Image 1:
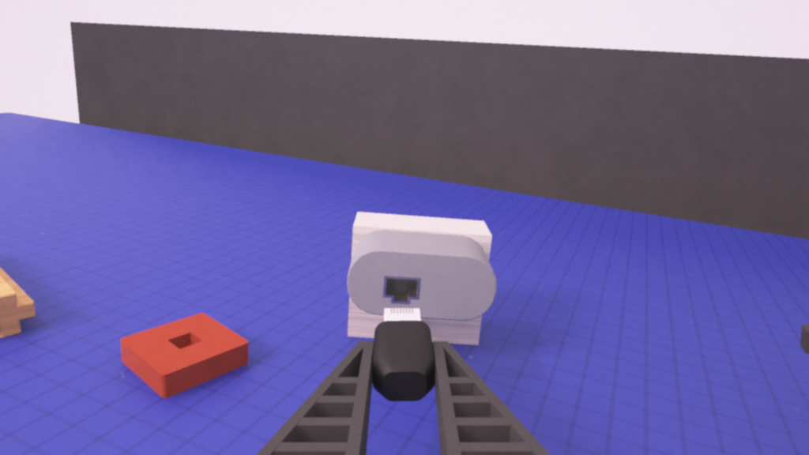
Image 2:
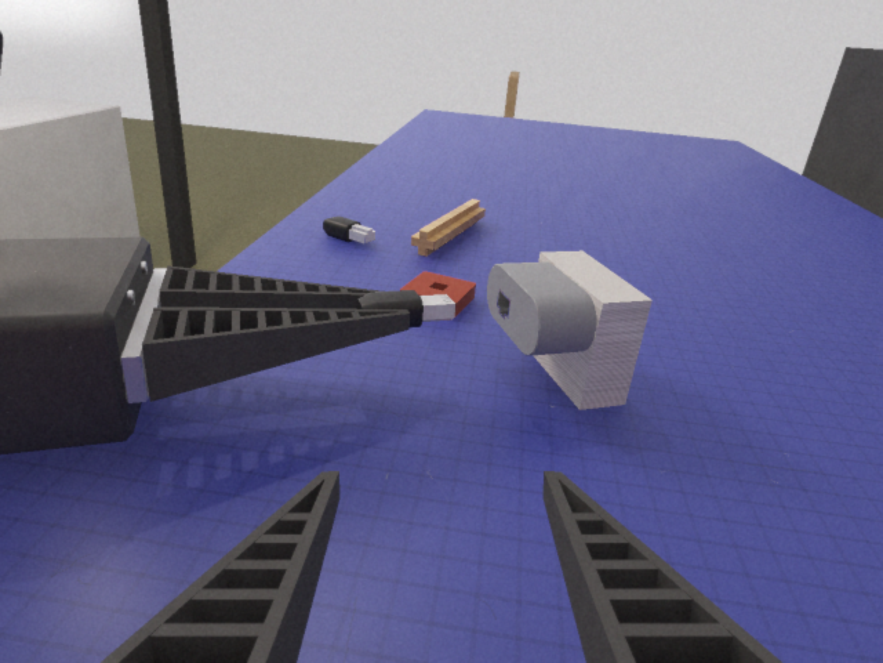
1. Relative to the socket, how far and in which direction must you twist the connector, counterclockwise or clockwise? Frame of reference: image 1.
Twist it 4° clockwise.
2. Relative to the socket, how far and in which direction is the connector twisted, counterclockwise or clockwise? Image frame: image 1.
It's twisted 4° counterclockwise.
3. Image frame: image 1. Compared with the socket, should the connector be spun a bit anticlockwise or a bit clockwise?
clockwise
